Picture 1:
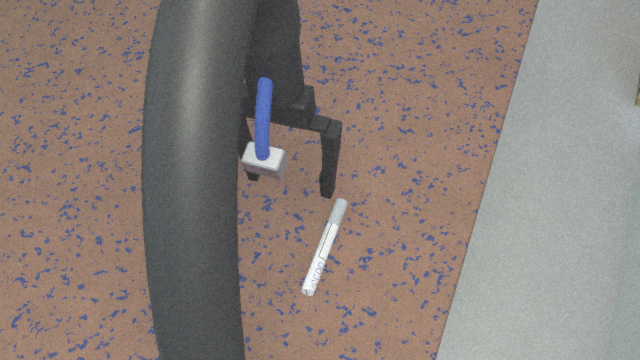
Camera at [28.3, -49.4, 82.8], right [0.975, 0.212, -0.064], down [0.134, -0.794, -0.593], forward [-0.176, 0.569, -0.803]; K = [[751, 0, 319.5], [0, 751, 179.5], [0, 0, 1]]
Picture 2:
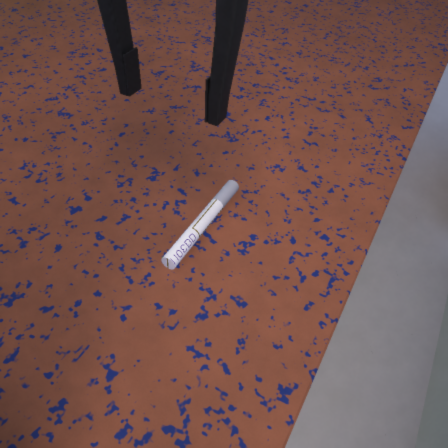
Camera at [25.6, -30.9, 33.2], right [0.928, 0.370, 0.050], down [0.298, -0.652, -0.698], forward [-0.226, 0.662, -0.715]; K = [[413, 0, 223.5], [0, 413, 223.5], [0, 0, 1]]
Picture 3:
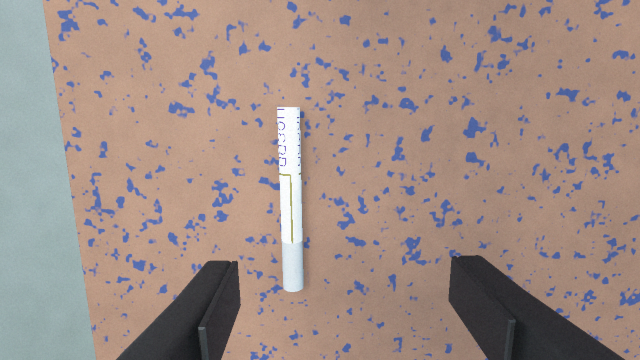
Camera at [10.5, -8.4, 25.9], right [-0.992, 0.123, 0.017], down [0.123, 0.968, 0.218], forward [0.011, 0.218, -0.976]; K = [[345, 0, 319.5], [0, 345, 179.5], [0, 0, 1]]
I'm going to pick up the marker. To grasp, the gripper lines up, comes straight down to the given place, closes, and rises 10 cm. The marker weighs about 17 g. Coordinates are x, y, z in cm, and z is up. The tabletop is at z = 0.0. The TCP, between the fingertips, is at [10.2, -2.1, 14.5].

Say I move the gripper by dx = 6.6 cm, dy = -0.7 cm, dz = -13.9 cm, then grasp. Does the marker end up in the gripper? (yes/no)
no
